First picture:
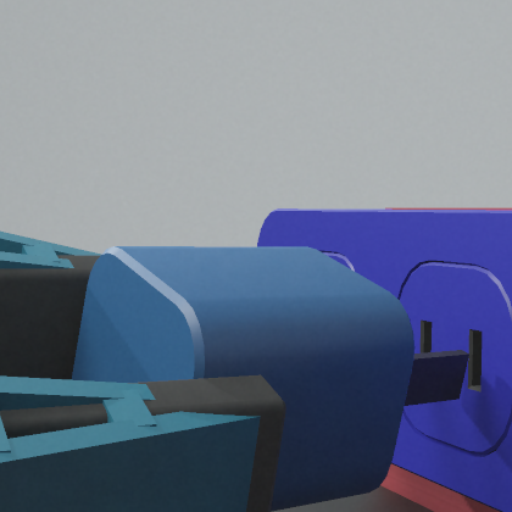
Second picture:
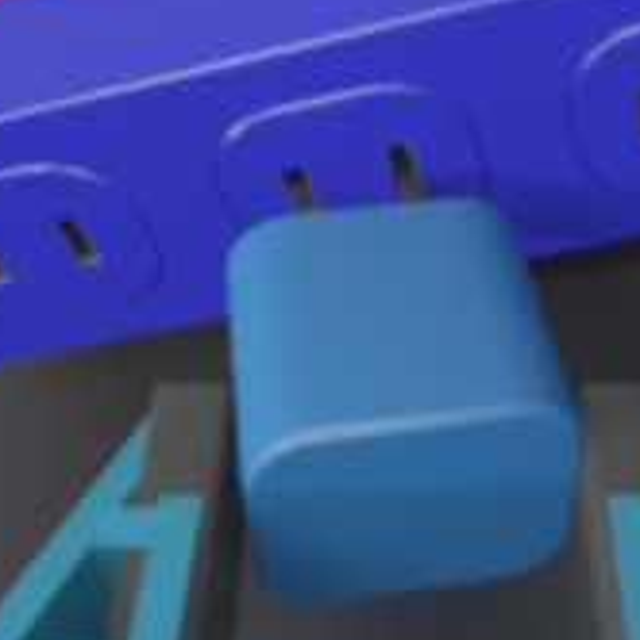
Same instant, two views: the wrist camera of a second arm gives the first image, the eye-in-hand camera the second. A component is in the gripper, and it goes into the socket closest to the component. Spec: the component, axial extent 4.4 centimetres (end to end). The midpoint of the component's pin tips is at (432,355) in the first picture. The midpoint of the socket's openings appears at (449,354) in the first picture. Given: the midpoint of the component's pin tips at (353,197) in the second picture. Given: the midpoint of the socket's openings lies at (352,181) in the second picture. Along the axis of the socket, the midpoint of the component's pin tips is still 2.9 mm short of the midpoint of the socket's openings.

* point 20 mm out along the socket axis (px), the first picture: (317,360)
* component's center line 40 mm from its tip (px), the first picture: (161,379)
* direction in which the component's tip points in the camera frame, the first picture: [0.76, 0.07, 0.65]
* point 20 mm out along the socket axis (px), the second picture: (345,307)
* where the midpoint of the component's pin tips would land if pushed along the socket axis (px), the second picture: (354,181)
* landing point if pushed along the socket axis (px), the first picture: (450,354)
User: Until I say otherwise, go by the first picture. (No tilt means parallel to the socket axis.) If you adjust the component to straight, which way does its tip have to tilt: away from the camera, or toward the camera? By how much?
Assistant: Toward the camera, 9 degrees
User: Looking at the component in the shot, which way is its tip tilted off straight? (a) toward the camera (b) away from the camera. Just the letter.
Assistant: b
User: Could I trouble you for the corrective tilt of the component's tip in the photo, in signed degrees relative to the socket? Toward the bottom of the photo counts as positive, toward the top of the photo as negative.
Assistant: +2°
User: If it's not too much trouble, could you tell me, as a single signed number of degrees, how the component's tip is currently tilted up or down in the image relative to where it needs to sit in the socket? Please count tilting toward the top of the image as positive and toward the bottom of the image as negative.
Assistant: +2°
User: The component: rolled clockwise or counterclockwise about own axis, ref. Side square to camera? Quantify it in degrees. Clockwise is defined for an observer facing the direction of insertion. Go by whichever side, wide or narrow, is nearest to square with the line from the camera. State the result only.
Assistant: clockwise, 26 deg
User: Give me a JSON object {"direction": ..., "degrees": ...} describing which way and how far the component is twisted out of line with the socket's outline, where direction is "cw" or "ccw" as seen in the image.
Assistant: {"direction": "cw", "degrees": 16}
